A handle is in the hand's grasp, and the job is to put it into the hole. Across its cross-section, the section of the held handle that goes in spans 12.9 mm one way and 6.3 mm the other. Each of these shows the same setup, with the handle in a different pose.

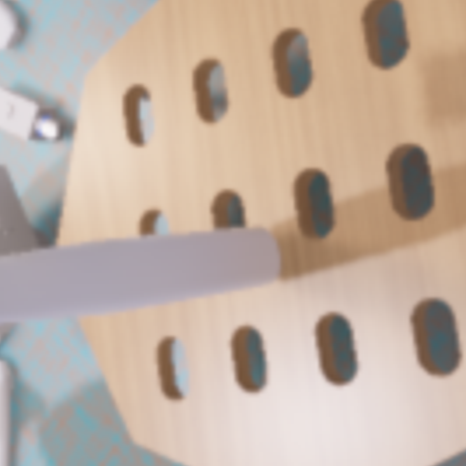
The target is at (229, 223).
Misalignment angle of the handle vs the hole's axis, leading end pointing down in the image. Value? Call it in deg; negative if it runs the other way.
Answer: -4
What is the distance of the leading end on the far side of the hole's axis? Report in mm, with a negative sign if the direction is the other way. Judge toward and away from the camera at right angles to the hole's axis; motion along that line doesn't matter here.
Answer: -11.4
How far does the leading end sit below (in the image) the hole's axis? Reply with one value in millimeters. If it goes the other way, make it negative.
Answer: +6.8
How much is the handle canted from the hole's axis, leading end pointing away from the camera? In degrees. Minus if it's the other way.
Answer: +2
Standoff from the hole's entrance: 0.4 mm

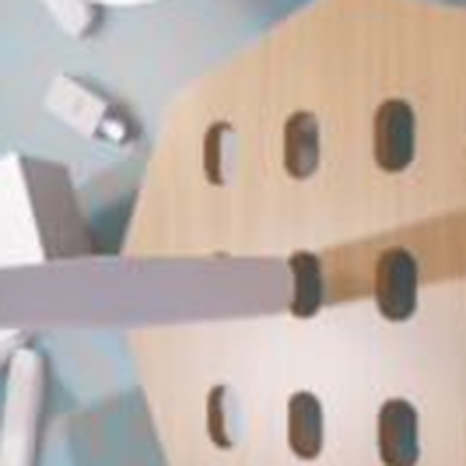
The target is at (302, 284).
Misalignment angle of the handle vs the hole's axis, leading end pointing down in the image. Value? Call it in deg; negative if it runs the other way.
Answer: 0
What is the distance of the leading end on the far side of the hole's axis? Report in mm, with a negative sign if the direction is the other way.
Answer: +0.6
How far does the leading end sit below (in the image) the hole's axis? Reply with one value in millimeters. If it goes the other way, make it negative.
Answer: 0.0
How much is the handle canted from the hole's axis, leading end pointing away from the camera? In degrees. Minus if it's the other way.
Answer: 0
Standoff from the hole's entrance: 6.3 mm

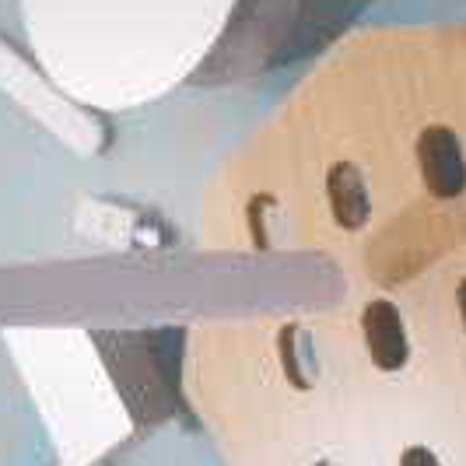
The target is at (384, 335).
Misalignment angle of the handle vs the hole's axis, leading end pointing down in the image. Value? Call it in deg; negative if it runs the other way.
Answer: 0
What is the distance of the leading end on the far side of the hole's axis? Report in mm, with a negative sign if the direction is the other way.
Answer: +5.0
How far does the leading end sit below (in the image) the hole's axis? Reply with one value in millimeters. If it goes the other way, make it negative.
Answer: -12.5
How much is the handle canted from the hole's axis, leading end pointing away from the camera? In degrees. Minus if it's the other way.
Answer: -5
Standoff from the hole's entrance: 8.8 mm
